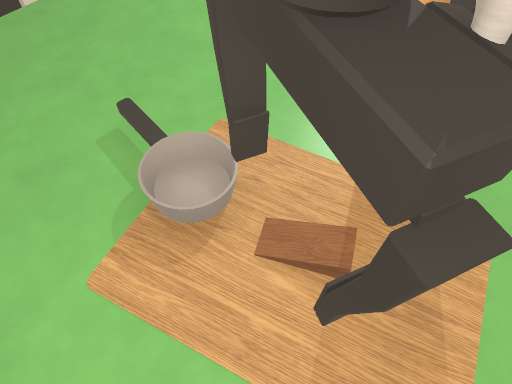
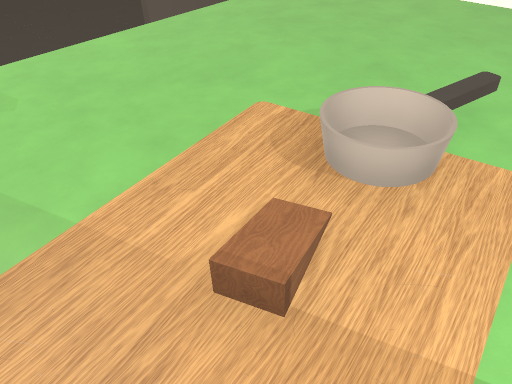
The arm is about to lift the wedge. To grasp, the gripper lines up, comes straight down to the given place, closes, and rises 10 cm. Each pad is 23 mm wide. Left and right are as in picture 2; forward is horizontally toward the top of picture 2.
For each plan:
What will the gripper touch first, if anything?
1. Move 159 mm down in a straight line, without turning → Nothing
